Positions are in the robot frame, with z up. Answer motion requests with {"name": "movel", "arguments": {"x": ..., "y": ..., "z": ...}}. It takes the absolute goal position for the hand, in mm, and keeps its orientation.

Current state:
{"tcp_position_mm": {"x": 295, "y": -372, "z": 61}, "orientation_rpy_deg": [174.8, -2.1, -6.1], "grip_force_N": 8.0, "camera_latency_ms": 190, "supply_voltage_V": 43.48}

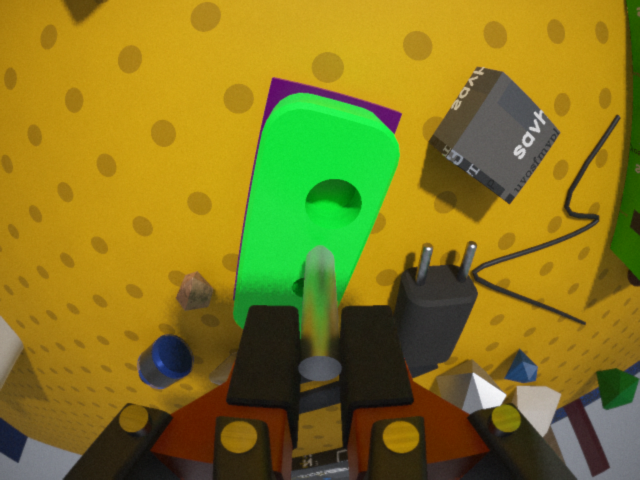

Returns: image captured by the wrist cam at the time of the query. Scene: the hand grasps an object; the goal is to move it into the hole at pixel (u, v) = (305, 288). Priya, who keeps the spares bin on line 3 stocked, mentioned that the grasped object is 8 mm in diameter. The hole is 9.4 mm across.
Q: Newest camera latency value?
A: 190 ms

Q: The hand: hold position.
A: {"name": "movel", "arguments": {"x": 295, "y": -372, "z": 61}}

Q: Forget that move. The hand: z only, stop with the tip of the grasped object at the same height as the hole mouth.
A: {"name": "movel", "arguments": {"x": 295, "y": -372, "z": 58}}
